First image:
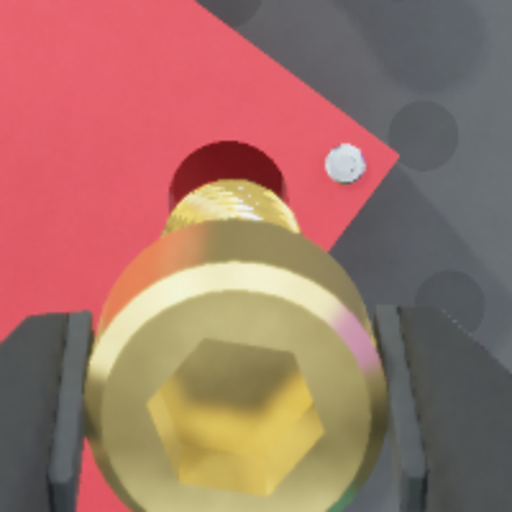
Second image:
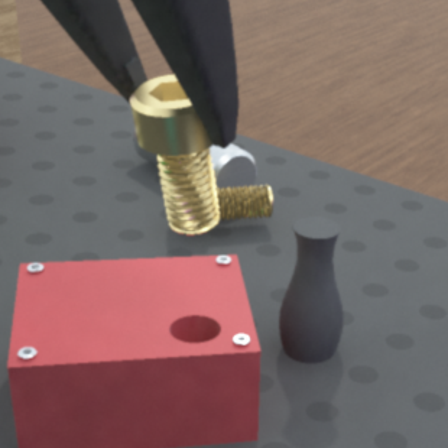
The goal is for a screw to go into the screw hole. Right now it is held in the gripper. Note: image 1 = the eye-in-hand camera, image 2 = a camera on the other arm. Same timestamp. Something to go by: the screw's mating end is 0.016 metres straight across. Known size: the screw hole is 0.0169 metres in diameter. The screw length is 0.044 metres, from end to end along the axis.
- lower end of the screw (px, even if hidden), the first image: (231, 245)
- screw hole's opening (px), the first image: (228, 201)
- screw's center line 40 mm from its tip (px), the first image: (235, 398)
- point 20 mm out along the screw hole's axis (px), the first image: (229, 222)
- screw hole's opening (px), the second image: (195, 328)
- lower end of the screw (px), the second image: (194, 221)
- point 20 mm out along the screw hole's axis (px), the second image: (194, 276)
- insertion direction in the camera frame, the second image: [-0.09, 0.85, 0.52]
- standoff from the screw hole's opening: 39.5 mm
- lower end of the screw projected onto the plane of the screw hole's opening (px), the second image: (195, 328)
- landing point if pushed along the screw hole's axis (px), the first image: (228, 199)
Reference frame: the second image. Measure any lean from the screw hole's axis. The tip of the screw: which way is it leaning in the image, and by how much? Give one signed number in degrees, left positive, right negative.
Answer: -7°
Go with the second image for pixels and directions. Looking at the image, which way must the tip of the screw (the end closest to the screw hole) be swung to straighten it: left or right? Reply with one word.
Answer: left
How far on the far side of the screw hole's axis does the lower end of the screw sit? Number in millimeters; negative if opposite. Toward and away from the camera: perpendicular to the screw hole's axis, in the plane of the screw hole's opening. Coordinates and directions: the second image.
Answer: 0.1
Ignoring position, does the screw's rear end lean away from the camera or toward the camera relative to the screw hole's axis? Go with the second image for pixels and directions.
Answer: toward
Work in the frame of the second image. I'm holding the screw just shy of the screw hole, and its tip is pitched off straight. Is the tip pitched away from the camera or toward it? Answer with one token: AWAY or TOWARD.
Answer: AWAY
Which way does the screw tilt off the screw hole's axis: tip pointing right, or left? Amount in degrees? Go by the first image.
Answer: 0 degrees
